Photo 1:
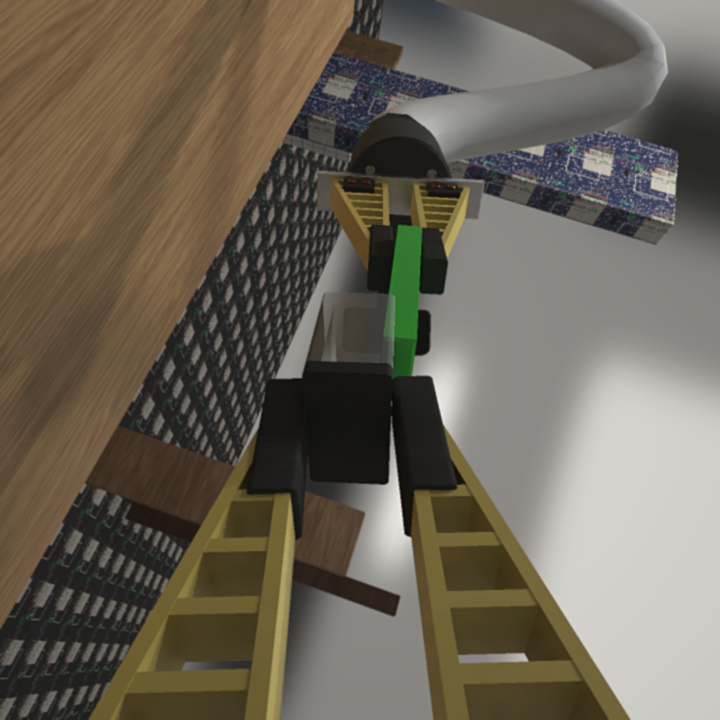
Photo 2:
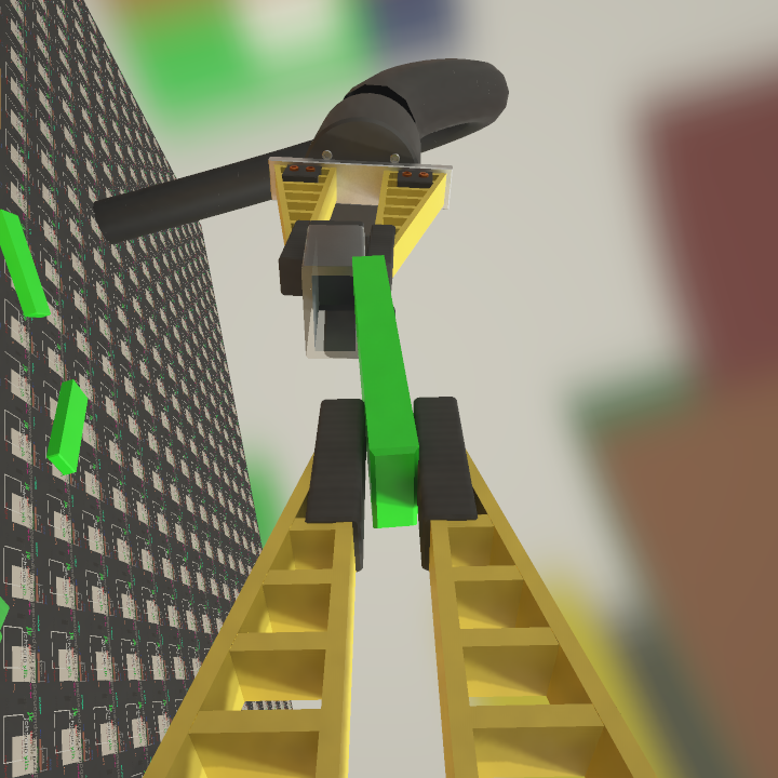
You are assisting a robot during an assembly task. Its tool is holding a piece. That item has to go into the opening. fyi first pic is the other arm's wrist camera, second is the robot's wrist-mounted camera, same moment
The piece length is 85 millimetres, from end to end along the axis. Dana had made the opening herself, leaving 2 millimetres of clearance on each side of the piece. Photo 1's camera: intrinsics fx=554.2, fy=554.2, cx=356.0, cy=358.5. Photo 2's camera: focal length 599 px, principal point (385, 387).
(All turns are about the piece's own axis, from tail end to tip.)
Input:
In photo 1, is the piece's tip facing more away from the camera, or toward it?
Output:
Toward

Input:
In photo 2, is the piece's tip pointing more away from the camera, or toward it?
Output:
Away

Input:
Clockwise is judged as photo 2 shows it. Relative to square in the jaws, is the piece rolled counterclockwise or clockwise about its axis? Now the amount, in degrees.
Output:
0°
